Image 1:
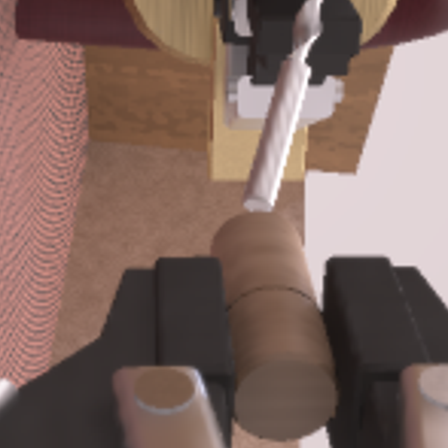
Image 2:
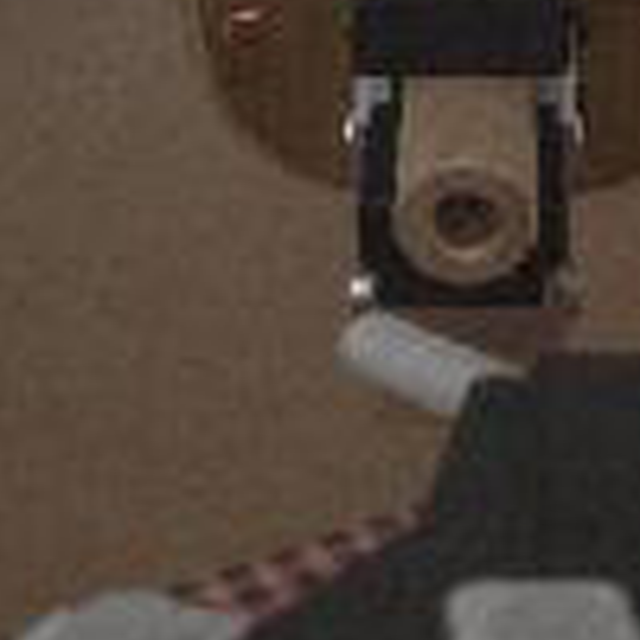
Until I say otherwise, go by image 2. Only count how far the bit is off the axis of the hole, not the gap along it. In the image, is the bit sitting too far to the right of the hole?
No

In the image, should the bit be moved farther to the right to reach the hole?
Yes

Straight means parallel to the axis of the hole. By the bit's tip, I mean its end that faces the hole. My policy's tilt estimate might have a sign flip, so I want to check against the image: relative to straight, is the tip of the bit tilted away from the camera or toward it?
The tip is tilted away from the camera.

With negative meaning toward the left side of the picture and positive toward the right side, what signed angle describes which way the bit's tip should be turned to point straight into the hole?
+27°

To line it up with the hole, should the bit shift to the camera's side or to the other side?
the other side

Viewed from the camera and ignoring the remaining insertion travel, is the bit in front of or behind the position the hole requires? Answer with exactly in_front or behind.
in_front

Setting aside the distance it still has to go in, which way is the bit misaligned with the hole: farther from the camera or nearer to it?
Nearer
